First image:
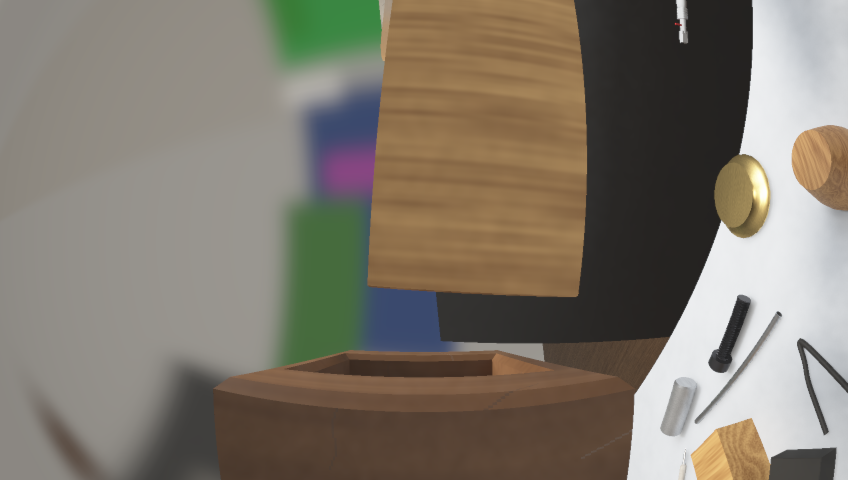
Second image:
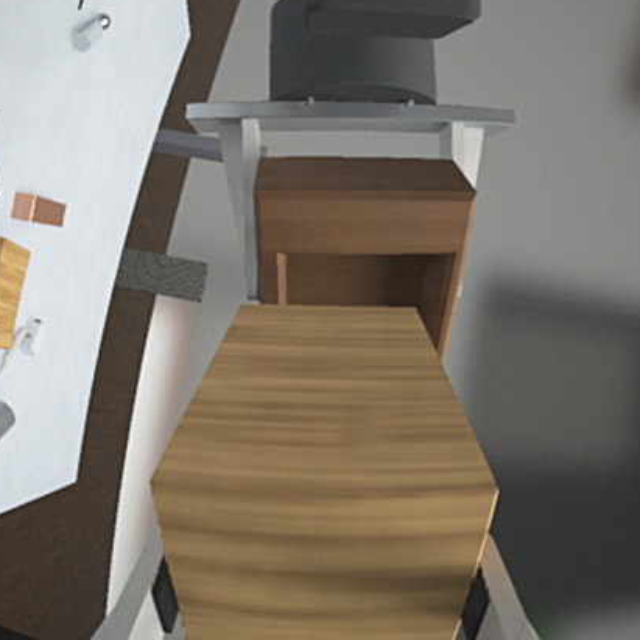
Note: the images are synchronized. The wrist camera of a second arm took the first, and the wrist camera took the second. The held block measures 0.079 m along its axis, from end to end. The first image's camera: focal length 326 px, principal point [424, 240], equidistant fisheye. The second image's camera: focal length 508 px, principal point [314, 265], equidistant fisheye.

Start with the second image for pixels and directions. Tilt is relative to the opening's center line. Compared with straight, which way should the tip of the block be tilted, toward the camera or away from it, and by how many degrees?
Toward the camera, 19°
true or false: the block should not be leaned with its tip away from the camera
true
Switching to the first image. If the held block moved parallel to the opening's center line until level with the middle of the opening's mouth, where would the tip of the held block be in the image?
[466, 361]
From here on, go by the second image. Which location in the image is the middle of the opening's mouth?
[363, 323]
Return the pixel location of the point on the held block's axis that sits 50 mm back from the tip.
[323, 493]
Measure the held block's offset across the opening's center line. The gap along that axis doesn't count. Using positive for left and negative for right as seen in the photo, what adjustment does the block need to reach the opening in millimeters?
-13.3 mm
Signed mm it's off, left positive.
13.3 mm
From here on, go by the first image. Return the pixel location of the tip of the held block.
[465, 276]
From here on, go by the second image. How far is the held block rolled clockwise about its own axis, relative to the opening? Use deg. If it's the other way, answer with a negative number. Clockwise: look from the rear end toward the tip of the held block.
0
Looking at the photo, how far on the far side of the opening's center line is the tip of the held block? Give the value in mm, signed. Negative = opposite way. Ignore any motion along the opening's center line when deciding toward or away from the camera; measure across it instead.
+0.8
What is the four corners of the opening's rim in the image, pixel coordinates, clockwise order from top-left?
[284, 258], [449, 257], [426, 375], [287, 379]
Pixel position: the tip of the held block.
[326, 383]
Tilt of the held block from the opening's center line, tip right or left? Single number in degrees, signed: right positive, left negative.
+1
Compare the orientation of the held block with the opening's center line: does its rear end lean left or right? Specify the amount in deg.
Left, 1°
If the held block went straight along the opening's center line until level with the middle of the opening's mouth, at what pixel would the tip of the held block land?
[323, 330]
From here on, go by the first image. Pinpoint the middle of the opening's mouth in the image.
[419, 363]
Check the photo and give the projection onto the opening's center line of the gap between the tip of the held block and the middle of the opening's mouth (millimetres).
24.4 mm
